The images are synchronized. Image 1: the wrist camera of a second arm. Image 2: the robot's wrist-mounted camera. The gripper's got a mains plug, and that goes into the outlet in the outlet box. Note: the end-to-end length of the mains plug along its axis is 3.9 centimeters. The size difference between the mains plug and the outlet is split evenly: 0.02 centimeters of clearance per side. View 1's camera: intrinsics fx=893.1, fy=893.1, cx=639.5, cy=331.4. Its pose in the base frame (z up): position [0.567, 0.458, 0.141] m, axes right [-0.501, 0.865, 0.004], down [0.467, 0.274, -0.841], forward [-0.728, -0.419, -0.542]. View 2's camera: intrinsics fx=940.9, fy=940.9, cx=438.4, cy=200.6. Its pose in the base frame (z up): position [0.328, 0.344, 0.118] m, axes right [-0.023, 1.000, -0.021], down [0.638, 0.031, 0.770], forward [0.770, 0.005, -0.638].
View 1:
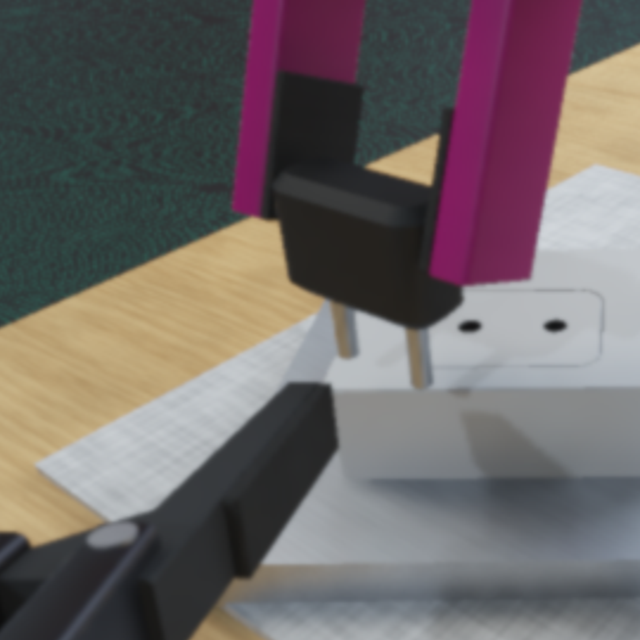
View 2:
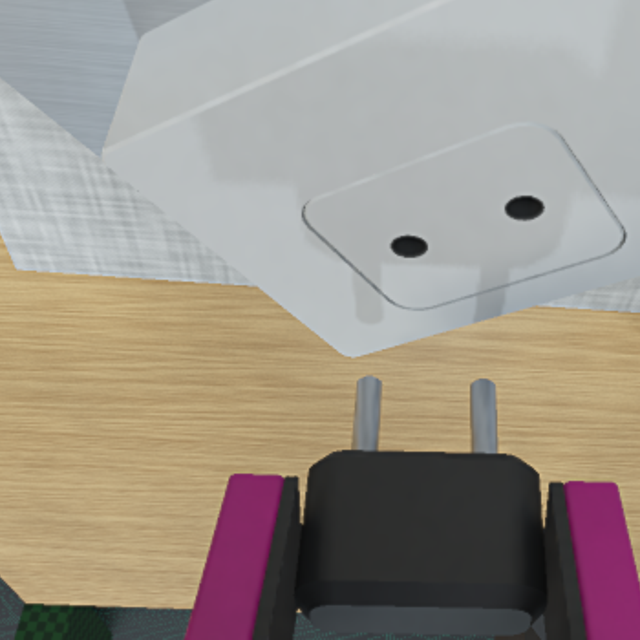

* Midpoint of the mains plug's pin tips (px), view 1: [384, 369]
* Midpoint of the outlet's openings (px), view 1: [512, 326]
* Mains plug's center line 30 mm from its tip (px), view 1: [367, 227]
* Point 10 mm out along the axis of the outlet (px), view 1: [509, 287]
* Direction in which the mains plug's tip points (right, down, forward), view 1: [-0.04, 0.87, 0.50]
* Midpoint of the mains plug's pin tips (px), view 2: [426, 382]
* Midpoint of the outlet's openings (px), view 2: [465, 228]
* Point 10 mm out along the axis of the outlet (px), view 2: [465, 285]
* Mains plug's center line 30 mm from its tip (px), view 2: [422, 559]
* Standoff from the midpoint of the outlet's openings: 6.8 mm
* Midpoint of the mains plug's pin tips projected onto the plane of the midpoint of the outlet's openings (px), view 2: [427, 347]
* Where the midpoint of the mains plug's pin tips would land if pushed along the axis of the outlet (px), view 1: [390, 397]

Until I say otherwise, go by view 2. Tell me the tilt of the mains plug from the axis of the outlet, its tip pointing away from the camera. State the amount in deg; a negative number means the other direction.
4

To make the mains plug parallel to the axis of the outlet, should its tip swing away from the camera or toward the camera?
Toward

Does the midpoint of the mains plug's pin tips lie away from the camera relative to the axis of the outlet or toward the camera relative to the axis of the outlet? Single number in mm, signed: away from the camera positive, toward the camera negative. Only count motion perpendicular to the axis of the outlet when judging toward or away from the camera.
33.6

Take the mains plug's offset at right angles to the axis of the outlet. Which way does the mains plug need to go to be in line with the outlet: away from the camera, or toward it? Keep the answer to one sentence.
It needs to go toward the camera.

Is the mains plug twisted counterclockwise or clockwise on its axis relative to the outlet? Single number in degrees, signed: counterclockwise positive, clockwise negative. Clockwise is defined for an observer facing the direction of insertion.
-31

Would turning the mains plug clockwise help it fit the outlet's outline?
No.

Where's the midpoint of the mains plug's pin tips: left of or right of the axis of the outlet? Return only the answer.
Left

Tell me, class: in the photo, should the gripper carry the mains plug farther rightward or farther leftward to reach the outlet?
It should carry it farther rightward.
